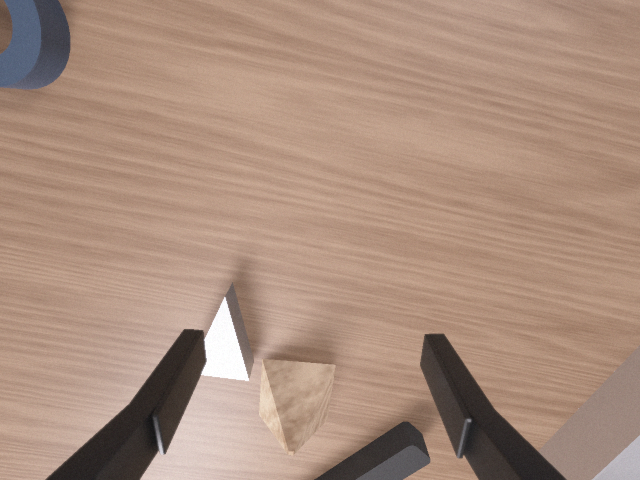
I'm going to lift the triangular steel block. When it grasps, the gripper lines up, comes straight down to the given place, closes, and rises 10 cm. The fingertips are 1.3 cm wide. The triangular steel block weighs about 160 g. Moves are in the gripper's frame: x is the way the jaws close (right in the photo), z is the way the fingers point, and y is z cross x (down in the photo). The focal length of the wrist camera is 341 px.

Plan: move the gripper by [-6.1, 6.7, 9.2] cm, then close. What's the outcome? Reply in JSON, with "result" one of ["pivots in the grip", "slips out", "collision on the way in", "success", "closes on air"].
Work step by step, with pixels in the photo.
Open fingertips: [163, 338] and [273, 340]
Their height above the table: 0.9 cm
Way in: clear.
The fingers overlap it by 1.0 cm from their tips.
Width at the pads: 2.8 cm
Once gripped, the pads press on it about 20° from head-on.
Weight: about 160 g
Center of mass: [224, 342], 0.2 cm horizontally from the middle of where it's gripped
The pads can hold that.
Answer: {"result": "success"}
